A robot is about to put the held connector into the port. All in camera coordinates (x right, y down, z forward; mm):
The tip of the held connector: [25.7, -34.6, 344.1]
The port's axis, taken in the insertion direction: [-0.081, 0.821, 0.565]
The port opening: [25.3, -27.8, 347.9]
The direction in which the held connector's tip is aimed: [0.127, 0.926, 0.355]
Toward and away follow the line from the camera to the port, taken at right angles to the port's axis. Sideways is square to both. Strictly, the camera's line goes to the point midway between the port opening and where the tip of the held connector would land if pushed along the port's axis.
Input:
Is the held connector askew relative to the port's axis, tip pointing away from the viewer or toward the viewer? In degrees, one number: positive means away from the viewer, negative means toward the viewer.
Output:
-12
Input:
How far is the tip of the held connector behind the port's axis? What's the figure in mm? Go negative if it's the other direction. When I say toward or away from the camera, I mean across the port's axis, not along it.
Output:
0.7
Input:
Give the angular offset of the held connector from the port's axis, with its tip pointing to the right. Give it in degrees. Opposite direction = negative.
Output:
13
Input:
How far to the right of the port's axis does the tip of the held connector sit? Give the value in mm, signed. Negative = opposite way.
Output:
-0.3
